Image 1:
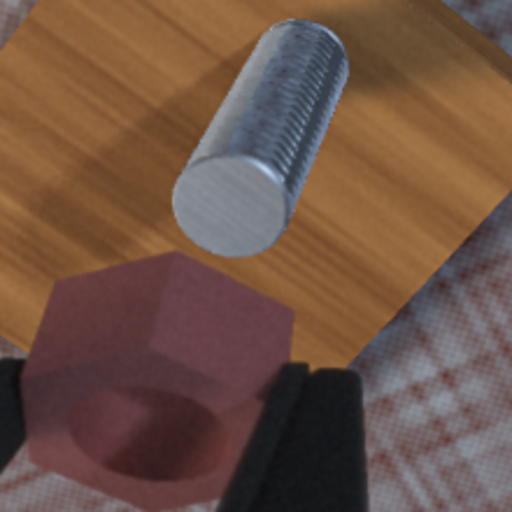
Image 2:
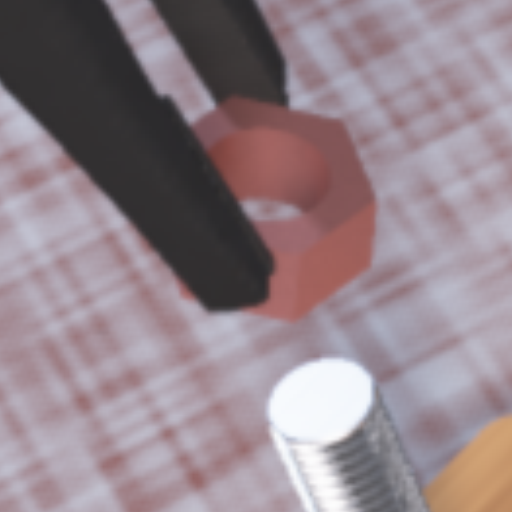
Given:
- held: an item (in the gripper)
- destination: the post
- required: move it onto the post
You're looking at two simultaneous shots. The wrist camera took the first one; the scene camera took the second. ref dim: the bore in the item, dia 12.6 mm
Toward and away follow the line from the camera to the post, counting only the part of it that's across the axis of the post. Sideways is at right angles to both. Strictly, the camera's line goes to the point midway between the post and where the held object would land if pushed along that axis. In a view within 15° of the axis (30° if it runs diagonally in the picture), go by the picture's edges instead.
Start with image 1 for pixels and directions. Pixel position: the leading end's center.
(176, 335)
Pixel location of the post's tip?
(230, 207)
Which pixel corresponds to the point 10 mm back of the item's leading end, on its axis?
(150, 433)
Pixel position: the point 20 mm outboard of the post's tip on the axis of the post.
(179, 309)
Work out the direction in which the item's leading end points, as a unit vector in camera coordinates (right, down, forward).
[0.00, -0.68, 0.74]
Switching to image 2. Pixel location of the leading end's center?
(261, 244)
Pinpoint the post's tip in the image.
(321, 399)
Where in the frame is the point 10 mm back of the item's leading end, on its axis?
(265, 175)
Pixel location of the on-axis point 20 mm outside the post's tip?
(264, 272)
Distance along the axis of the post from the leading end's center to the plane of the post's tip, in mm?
23 mm
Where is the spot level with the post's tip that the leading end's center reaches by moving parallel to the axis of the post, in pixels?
(327, 394)
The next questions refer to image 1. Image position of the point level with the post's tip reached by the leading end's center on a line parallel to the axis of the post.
(236, 213)
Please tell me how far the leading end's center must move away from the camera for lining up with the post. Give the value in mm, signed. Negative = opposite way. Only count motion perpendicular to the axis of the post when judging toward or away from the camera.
0
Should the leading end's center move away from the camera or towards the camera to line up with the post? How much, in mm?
0 mm
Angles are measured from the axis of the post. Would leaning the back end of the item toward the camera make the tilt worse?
No
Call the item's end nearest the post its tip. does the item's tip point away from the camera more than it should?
no
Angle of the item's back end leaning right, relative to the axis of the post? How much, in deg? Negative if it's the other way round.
9
